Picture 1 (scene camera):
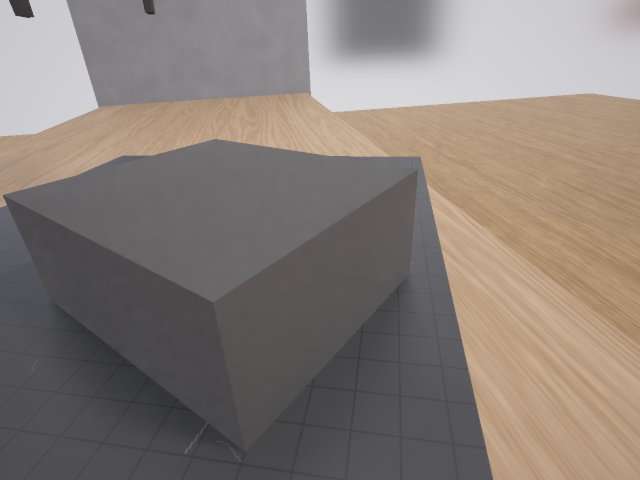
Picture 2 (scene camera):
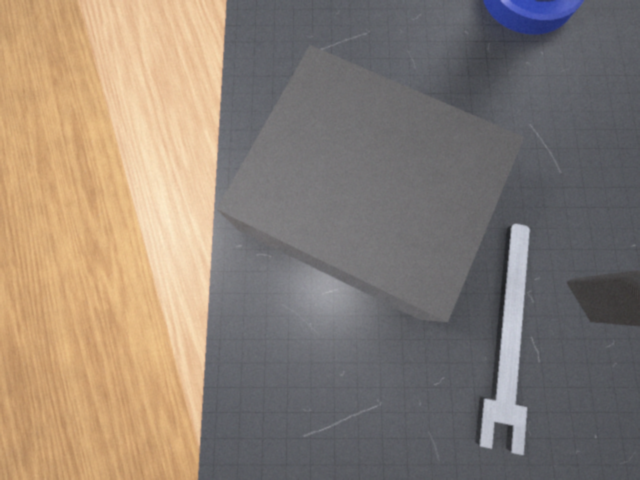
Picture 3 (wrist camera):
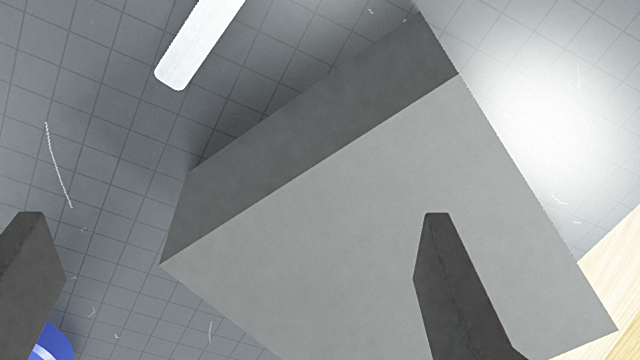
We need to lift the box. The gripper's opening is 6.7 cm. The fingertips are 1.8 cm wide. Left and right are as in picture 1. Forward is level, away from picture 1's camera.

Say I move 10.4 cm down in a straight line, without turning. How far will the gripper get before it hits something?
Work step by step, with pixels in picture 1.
Path of the gripper's tip: [89, 14] to [134, 174]
Height above the table: 14.9 cm to 4.5 cm
Nothing is in the way.
Answer: All the way
